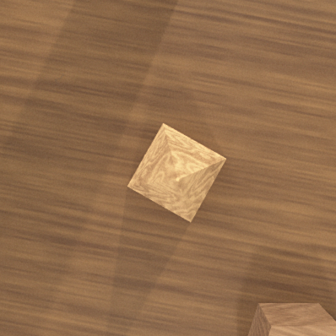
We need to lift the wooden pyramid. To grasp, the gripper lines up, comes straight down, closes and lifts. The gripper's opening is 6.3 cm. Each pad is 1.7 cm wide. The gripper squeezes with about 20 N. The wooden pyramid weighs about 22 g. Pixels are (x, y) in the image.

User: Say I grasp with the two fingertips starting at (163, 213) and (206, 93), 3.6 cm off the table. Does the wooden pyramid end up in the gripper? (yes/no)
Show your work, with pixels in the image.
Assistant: Way in: clear.
The fingers overlap it by 2.0 cm from their tips.
Width at the pads: 1.6 cm
Once gripped, the pads press on it about 20° from head-on.
Weight: about 22 g
Center of mass: (177, 173), 0.0 cm horizontally from the middle of where it's gripped
The pads can hold that.
Answer: yes
